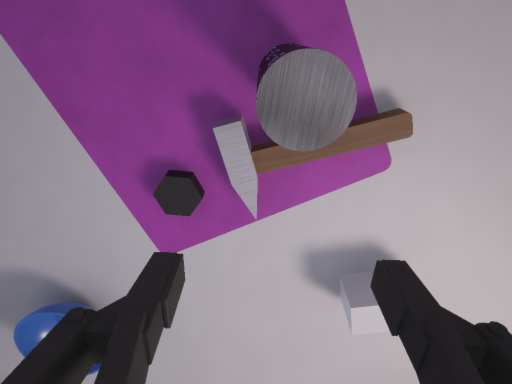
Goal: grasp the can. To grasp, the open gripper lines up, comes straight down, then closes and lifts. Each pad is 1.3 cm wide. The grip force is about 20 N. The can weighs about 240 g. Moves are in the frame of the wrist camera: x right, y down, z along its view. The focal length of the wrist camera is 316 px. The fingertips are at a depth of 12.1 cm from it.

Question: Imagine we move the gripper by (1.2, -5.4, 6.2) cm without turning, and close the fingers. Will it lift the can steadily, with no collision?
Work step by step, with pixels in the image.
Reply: Open fingertips: (228, 148) and (353, 152)
Their height above the table: 12.9 cm
Way in: clear.
The fingers overlap it by 0.5 cm from their tips.
They meet a corner or a slope.
That's too steep for friction to hold.
Answer: No.
